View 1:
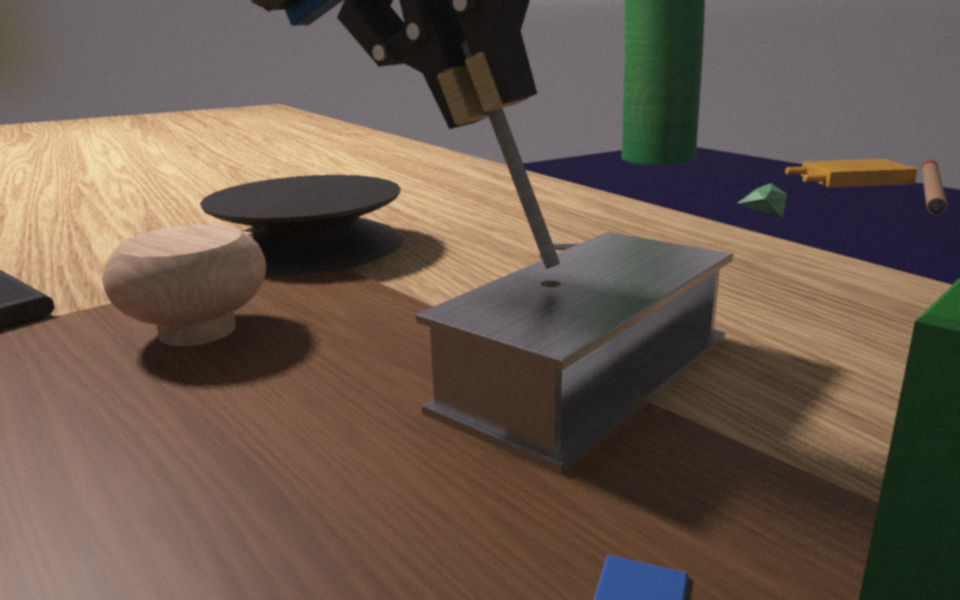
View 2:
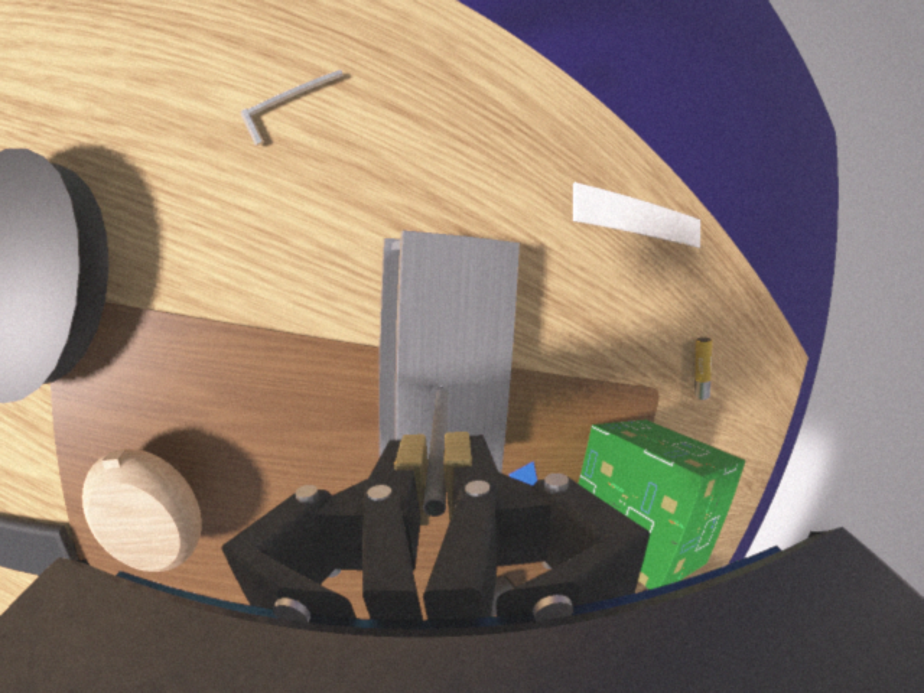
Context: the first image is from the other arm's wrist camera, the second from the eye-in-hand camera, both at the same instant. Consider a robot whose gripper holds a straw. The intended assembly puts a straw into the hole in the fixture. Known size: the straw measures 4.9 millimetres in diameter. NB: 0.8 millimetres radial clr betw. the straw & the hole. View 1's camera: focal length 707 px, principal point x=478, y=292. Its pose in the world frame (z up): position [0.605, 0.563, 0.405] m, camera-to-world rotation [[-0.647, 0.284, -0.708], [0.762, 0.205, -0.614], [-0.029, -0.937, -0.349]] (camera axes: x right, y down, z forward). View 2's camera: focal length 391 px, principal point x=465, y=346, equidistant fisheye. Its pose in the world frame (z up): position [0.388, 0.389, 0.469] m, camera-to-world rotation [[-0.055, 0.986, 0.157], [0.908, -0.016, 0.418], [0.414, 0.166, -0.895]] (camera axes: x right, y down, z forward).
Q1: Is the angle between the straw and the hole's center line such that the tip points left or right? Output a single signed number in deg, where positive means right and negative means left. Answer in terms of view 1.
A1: 21
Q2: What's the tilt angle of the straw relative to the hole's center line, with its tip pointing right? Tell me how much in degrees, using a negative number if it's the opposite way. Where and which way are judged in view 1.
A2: 21
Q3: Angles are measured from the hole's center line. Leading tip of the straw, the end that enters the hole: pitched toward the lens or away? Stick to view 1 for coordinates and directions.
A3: Toward the lens
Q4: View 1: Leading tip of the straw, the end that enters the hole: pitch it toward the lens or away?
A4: Away
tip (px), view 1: x=553, y=265
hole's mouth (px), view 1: x=550, y=283
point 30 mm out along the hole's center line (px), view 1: x=551, y=189
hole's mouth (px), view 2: x=437, y=393
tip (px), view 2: x=442, y=394
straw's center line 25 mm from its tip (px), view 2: x=440, y=420
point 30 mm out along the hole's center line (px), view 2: x=469, y=418
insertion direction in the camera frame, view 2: [-0.41, -0.17, 0.89]
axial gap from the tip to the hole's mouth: 5.5 mm
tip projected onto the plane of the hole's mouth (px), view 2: x=437, y=390
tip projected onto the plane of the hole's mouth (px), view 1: x=552, y=282
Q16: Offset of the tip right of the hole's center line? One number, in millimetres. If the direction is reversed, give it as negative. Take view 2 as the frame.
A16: -0.1
